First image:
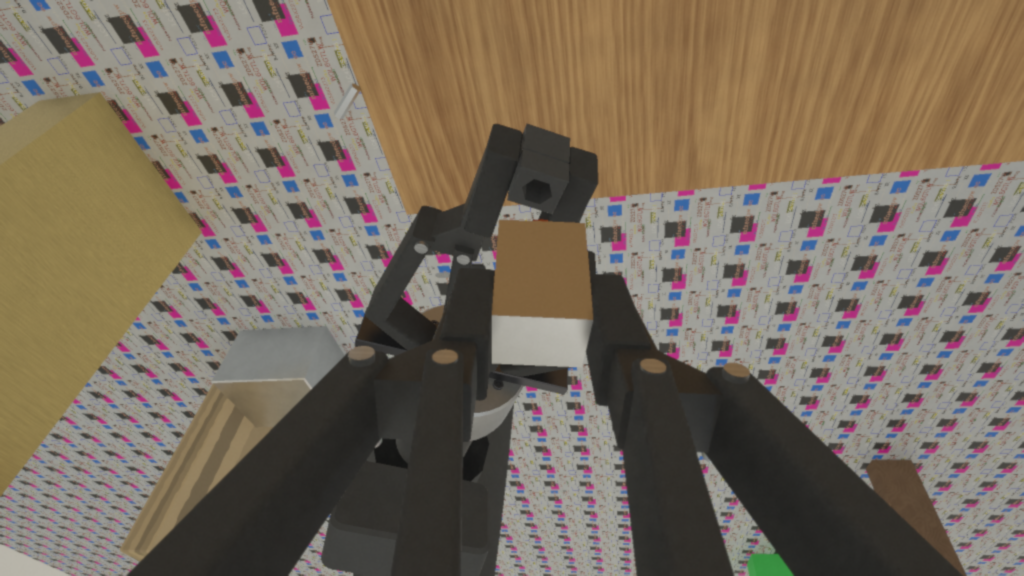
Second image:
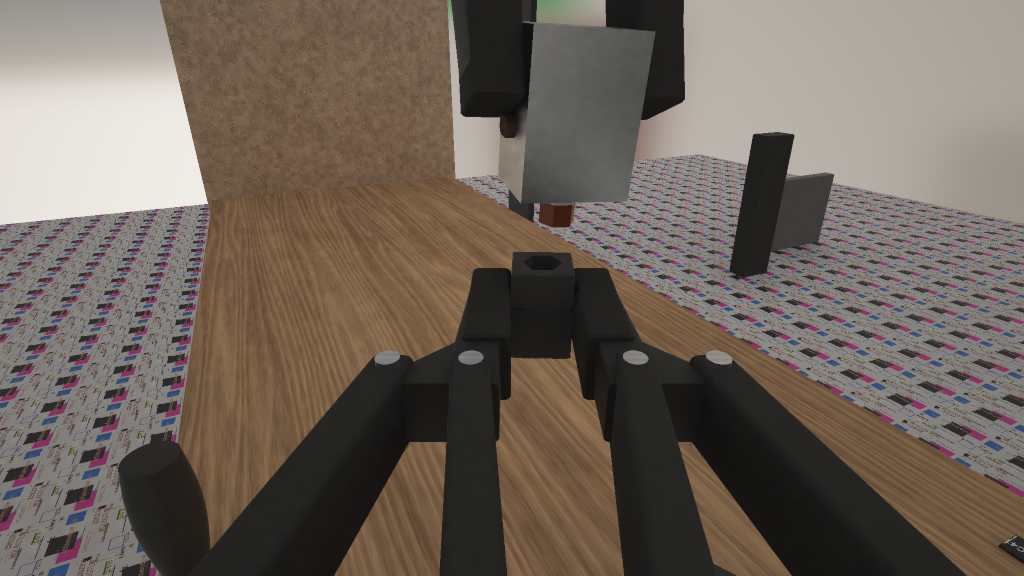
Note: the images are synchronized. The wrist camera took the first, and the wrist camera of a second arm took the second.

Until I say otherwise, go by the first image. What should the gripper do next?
Tilt the grasped part's back end 3° left, pivoting on its tip. Turn it 16° clockwise, as seen from its back end. Move the grasped part 1.6 mm left and 3.9 mm to the near side. Then guide it straight in.
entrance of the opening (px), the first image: x=537, y=191
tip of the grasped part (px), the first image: x=539, y=228
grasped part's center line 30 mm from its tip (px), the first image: x=539, y=310
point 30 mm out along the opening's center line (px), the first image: x=530, y=264
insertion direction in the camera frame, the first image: [0.09, -0.75, 0.66]
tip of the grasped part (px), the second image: x=555, y=222
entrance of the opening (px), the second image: x=542, y=262
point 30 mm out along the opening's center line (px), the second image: x=546, y=136
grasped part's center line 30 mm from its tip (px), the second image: x=570, y=80
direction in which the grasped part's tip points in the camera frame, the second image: [-0.06, 0.89, 0.46]
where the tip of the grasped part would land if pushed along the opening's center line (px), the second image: x=554, y=268
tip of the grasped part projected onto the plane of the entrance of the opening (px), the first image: x=541, y=202
